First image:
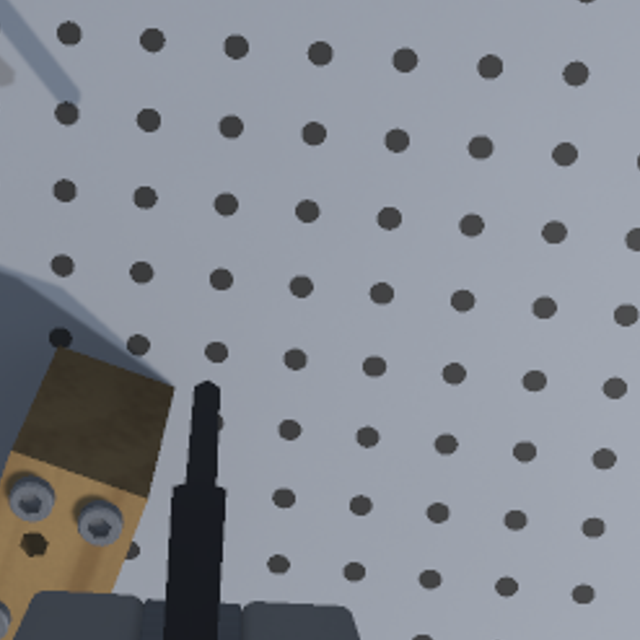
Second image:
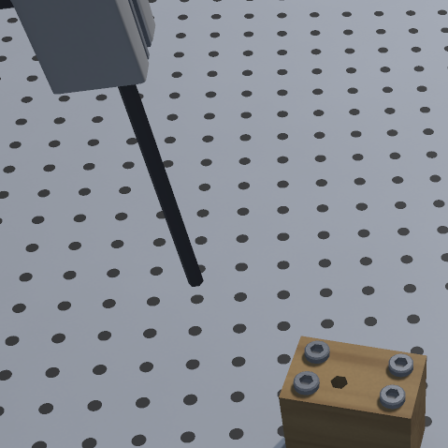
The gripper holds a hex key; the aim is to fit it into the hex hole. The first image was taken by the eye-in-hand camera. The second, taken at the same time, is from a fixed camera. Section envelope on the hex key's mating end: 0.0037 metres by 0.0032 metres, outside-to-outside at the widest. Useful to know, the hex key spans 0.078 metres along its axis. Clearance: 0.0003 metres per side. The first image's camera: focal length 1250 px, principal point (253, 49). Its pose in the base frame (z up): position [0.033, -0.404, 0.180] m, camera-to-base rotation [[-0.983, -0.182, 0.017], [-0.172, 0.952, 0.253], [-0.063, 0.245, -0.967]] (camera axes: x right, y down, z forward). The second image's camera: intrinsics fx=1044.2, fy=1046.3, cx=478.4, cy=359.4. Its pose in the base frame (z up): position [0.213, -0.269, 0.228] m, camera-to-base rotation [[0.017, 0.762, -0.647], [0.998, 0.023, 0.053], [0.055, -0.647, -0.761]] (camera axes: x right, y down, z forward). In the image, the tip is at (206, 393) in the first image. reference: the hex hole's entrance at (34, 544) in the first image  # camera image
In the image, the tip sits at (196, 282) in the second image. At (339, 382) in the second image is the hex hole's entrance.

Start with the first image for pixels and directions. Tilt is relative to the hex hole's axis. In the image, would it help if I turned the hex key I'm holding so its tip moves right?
Yes
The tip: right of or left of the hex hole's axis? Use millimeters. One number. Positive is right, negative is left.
+16.0
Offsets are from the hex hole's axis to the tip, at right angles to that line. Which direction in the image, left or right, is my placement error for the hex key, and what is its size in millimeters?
Right, 16.0 mm
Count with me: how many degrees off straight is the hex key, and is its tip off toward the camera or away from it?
7 degrees, away from the camera.
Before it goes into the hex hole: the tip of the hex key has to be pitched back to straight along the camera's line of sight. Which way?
Toward the lens
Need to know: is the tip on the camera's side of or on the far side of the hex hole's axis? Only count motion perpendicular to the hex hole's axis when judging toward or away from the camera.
Camera's side
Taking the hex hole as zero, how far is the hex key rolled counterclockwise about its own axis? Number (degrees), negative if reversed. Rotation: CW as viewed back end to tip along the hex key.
+16
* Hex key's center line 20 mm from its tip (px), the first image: (201, 470)
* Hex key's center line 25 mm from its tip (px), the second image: (167, 200)
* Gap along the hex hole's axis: 12.4 mm
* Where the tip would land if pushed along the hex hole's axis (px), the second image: (203, 317)
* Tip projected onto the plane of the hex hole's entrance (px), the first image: (216, 345)
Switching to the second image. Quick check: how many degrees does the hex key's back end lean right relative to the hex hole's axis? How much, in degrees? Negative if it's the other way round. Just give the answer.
-6
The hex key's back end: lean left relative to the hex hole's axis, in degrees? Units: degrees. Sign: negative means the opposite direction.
+6
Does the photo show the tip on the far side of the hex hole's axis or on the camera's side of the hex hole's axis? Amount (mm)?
27.2 mm to the far side
